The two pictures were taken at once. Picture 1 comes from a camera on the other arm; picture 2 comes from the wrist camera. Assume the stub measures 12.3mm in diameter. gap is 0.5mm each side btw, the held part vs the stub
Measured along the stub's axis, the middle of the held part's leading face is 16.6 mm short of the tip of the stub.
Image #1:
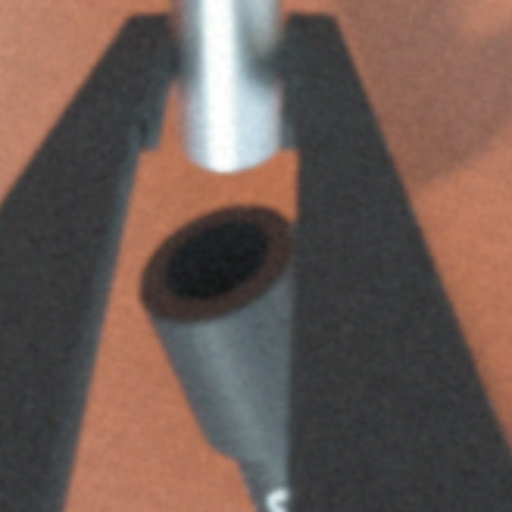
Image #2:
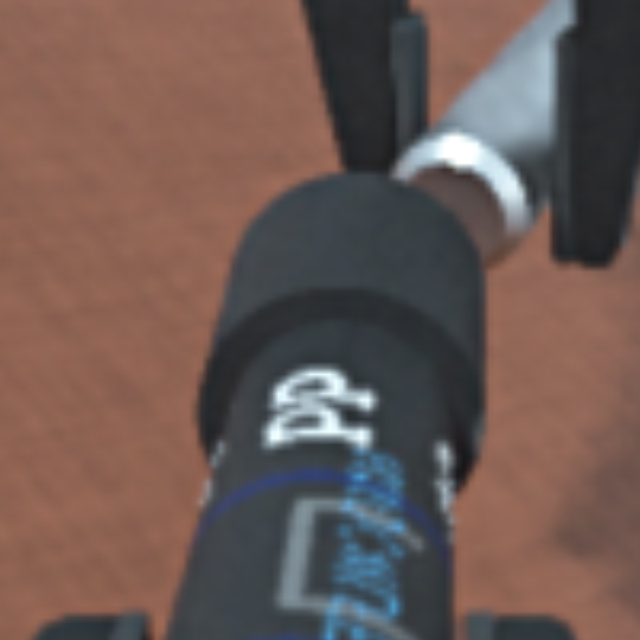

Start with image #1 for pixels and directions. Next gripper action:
Tilt the held part's back end 17 degrees to the left and 2 degrees away from the viewer, pivoting on its leading end. Move the held part 0.23 cm to the right. Then guide it straight on.

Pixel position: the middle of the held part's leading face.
(216, 259)

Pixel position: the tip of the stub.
(231, 145)

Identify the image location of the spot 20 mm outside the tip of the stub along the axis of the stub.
(236, 282)

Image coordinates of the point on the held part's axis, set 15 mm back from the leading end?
(255, 351)

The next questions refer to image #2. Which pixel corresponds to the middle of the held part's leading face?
(357, 291)

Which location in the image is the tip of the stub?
(451, 213)

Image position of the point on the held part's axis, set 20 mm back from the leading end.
(342, 406)

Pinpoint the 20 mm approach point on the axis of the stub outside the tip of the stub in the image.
(371, 310)

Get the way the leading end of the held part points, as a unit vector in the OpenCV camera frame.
[-0.01, -0.41, 0.91]

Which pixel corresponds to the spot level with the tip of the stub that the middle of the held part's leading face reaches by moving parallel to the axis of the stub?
(425, 212)

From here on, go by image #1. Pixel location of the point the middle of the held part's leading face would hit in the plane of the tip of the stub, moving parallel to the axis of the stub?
(211, 144)

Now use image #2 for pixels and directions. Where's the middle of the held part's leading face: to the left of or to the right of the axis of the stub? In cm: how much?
0.23 cm left

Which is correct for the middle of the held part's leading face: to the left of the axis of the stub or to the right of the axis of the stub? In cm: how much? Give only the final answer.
0.23 cm left
